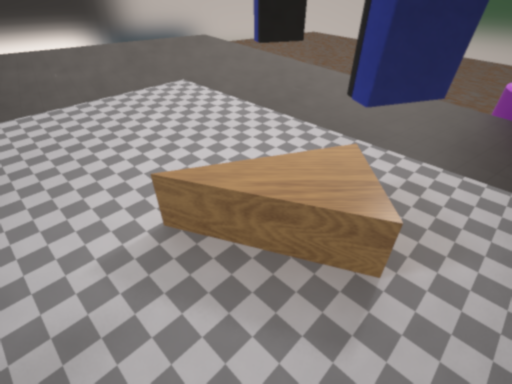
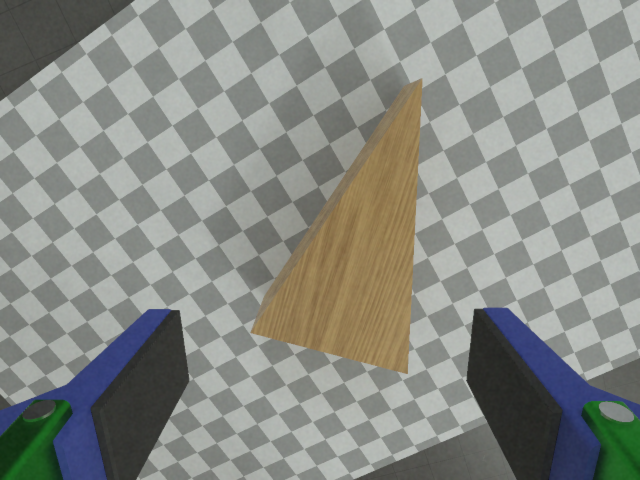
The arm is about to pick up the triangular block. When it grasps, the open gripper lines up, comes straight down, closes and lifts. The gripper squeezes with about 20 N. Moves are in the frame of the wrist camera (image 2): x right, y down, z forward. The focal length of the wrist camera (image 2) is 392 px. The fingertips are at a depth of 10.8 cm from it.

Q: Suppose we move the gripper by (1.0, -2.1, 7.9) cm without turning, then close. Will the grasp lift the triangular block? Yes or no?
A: Yes

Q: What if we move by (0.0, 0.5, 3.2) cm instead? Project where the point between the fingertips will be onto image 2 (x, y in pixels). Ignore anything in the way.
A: (325, 336)

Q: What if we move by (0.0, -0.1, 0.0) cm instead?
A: (325, 341)
